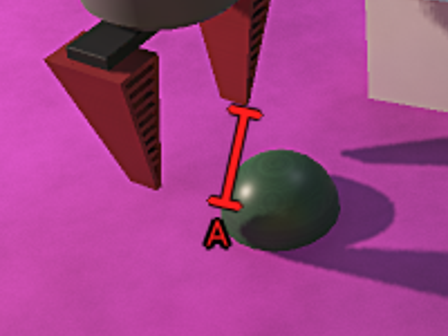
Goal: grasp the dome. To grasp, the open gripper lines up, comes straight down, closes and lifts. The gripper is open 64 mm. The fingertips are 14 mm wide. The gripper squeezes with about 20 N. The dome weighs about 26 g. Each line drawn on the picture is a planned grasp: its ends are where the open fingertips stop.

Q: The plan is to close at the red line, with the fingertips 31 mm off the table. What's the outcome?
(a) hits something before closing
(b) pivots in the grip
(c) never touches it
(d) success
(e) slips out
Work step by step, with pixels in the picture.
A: Open fingertips: [224, 203] and [245, 112]
Way in: clear.
Between the pads: nothing. They close 6 mm short of it.
Answer: c
